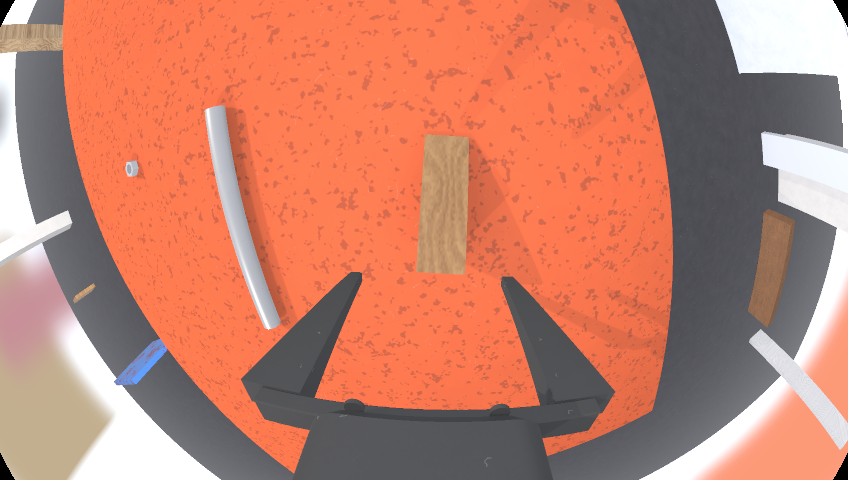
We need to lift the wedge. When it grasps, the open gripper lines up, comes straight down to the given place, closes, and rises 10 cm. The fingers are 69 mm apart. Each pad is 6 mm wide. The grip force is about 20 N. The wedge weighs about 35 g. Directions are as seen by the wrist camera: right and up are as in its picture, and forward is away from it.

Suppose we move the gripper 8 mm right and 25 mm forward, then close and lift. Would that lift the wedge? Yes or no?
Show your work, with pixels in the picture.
Open fingertips: (383, 271) and (502, 274)
Their height above the table: 54 mm
Way in: clear.
Between the pads: nothing. They close 8 mm short of it.
Answer: No

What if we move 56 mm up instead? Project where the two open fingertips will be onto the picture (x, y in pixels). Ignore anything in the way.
(363, 165) and (500, 168)

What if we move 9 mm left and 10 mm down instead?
(344, 296) and (482, 301)

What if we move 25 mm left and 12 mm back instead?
(305, 277) and (453, 284)

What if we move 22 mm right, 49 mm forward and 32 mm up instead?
(409, 218) and (513, 221)
